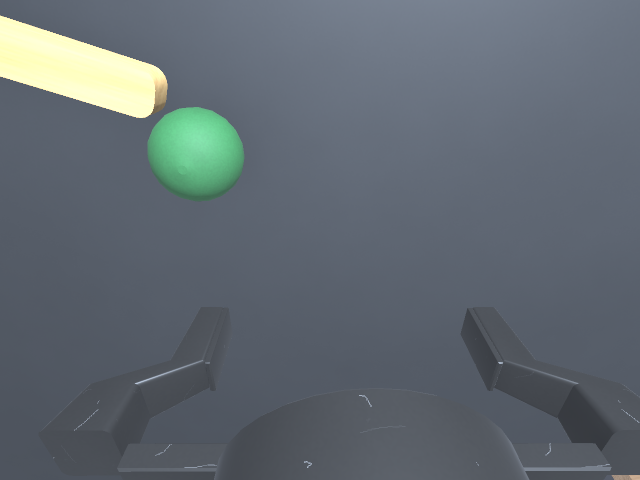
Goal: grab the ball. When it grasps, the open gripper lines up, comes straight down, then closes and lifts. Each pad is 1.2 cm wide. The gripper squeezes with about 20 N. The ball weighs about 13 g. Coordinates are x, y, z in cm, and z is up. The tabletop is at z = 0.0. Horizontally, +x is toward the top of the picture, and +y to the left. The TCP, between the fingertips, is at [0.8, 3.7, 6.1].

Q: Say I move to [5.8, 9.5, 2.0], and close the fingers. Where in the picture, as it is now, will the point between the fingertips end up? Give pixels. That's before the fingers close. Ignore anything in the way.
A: [188, 141]

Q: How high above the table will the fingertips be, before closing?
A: 2.0 cm

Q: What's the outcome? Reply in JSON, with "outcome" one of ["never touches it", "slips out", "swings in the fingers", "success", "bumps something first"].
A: {"outcome": "success"}
